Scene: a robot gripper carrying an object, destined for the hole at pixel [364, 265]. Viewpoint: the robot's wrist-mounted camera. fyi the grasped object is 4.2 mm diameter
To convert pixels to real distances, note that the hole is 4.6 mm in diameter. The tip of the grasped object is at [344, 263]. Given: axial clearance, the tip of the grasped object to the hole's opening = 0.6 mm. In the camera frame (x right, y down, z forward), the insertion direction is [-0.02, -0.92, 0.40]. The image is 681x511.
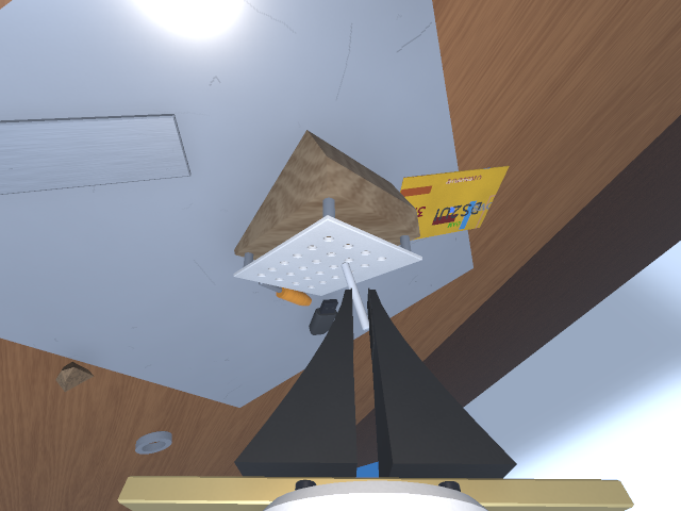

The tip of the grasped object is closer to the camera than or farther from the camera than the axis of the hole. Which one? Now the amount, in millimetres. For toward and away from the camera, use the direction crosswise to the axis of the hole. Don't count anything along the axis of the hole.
closer, 5.5 mm
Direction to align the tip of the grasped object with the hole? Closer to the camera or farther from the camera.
farther
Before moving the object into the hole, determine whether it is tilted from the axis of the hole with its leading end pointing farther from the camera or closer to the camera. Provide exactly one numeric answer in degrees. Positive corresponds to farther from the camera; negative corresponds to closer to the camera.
3
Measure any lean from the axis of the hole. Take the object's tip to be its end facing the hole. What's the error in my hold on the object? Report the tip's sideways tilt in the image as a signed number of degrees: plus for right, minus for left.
-16°
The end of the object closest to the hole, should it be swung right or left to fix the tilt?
It should be swung right.
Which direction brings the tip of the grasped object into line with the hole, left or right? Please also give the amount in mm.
right, 10.5 mm
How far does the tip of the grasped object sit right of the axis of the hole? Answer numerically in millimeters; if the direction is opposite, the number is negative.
-10.5
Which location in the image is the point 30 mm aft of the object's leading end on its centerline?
[363, 318]
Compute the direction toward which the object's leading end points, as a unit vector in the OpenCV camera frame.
[-0.29, -0.85, 0.45]
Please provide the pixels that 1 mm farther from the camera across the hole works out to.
0.7
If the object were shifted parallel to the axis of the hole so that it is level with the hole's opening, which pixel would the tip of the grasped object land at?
[344, 262]
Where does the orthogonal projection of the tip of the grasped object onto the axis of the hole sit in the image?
[364, 266]
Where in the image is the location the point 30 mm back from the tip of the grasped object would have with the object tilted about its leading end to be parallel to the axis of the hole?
[346, 322]
